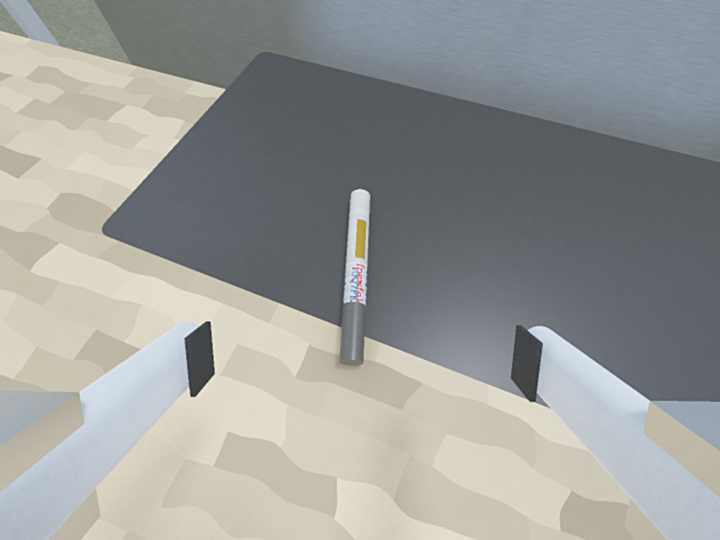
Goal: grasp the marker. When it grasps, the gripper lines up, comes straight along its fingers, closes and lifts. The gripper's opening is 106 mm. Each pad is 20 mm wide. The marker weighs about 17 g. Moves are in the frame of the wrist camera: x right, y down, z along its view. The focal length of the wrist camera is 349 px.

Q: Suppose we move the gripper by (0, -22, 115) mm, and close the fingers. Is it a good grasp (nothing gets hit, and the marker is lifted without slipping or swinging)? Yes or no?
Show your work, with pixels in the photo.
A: Open fingertips: (283, 277) and (438, 279)
Their height above the table: 25 mm
Way in: clear.
Between the pads: nothing. They close 4 mm short of it.
Answer: No
